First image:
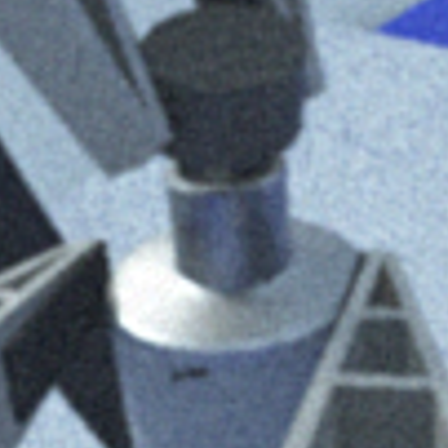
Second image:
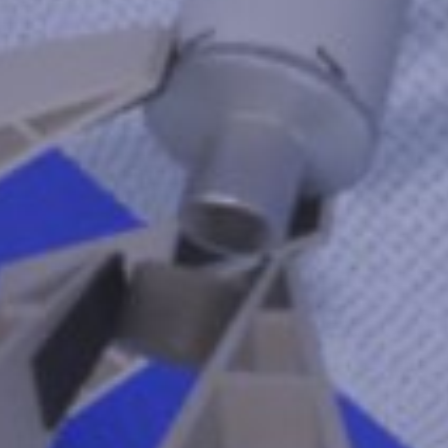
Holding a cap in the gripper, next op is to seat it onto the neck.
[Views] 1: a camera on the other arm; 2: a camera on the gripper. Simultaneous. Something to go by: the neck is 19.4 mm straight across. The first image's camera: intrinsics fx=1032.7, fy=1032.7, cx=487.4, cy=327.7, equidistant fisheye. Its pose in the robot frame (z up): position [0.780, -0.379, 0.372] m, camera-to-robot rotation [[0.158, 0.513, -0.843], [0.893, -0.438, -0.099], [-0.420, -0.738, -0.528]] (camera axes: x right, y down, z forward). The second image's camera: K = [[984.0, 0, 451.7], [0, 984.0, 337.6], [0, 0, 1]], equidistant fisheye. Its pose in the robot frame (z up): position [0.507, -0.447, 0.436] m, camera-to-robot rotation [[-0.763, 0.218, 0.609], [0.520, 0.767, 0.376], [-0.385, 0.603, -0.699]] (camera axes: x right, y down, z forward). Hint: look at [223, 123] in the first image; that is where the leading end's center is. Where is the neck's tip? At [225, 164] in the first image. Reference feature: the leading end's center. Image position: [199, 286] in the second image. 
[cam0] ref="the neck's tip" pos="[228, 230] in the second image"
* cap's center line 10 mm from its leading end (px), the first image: [223, 65]
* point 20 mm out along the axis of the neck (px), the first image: [217, 41]
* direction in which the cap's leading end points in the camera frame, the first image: [-0.15, 0.69, 0.70]
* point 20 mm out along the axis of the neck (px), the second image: [199, 336]
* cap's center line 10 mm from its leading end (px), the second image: [182, 342]
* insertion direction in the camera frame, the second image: [0.14, -0.90, 0.42]
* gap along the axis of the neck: 9 mm
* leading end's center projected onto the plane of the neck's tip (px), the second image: [213, 239]
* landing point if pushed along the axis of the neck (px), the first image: [227, 179]
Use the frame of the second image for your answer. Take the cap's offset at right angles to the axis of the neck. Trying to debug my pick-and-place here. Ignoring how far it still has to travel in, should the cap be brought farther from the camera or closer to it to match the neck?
Closer
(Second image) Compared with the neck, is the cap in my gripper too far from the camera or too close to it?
It's too far from the camera.
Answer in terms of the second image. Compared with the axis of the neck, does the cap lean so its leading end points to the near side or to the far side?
near side
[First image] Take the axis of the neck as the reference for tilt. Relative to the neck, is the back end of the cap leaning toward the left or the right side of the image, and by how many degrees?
Toward the right side, 3 degrees
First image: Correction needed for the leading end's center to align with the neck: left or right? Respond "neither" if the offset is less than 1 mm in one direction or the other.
neither
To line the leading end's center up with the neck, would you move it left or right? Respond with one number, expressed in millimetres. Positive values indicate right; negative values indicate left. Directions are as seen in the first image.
0
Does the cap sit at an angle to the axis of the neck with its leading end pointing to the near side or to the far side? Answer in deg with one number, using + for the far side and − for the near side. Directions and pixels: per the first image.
13
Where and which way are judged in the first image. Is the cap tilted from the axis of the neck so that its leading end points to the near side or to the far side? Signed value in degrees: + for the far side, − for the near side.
13
